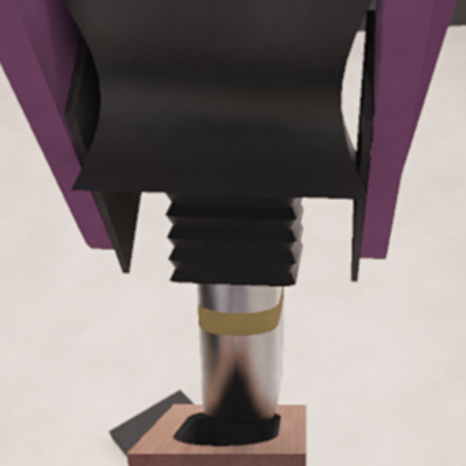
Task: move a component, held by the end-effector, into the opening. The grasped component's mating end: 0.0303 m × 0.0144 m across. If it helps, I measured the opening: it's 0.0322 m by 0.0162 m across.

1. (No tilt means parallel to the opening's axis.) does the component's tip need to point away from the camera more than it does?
no
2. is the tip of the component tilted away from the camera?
yes
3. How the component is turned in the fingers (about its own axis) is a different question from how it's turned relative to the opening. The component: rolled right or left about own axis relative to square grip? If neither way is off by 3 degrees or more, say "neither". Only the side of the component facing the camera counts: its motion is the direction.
neither
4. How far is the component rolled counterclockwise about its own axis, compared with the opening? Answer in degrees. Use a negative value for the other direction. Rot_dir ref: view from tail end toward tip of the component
-2
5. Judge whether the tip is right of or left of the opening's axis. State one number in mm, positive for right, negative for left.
2.8
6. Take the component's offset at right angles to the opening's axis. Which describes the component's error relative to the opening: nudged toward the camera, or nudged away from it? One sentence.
It's nudged away from the camera.
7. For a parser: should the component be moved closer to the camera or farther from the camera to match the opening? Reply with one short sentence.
It should be moved closer to the camera.
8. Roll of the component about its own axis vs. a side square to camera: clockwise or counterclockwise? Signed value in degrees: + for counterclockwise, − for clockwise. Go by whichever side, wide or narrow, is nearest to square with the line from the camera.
-6
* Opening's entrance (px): (230, 425)
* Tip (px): (244, 395)
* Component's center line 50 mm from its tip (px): (240, 116)
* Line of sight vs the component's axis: 68 degrees
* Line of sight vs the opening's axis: 79 degrees
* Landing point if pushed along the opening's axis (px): (244, 411)
